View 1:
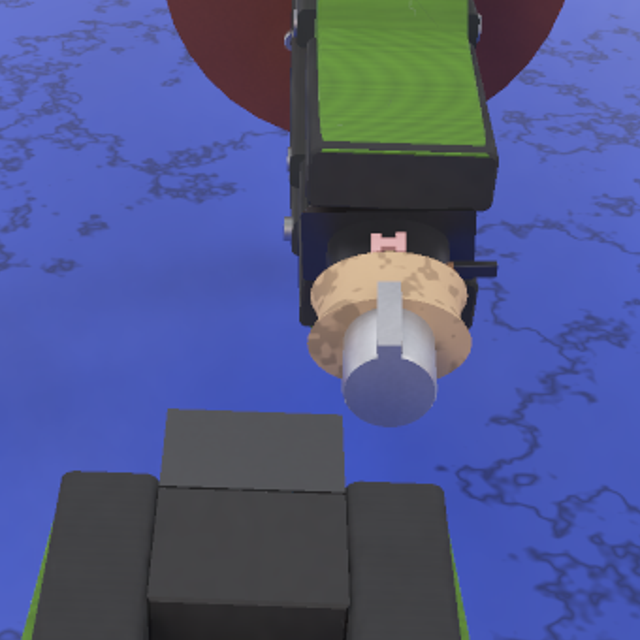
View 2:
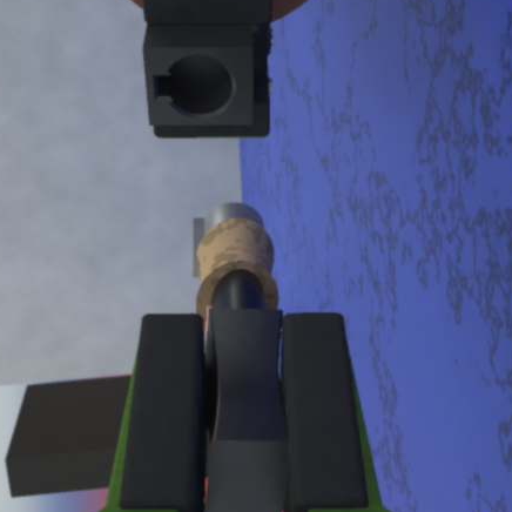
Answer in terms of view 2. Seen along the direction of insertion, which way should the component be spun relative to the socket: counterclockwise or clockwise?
It should be spun counterclockwise.
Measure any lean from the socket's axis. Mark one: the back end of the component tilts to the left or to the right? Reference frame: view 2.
right
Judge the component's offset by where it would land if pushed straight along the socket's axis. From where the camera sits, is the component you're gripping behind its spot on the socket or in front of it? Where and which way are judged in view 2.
Behind
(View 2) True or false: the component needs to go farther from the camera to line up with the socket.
False
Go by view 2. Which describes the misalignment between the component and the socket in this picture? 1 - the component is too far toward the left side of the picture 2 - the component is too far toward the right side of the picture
2
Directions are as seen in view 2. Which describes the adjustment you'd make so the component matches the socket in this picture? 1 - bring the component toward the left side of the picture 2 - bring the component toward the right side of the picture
1
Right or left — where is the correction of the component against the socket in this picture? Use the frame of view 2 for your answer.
Left
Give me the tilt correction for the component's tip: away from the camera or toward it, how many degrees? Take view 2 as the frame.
Away from the camera, 3°
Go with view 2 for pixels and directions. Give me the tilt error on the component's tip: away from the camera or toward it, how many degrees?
Toward the camera, 3°
